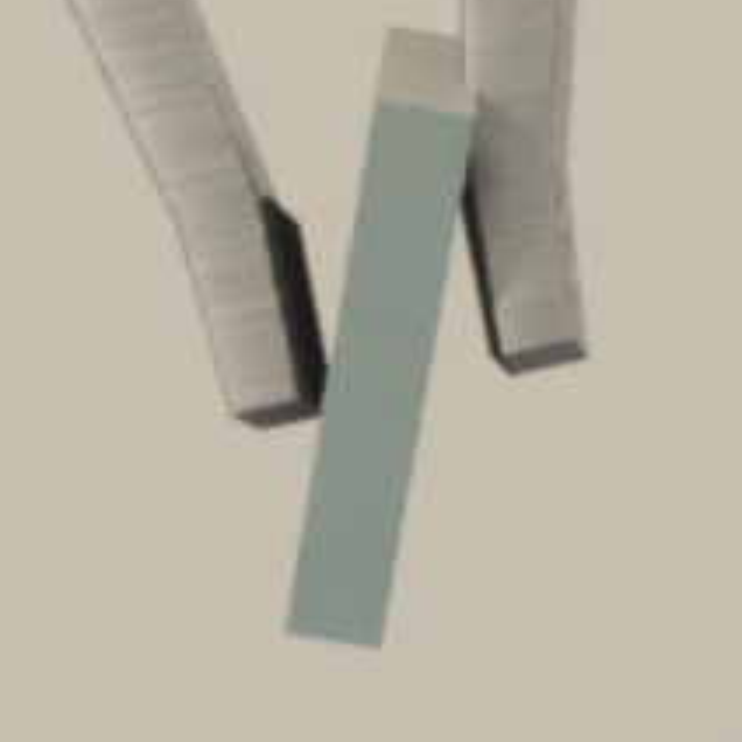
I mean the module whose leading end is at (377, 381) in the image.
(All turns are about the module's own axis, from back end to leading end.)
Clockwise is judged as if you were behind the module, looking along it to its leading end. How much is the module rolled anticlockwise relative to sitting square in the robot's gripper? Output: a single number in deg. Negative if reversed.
23
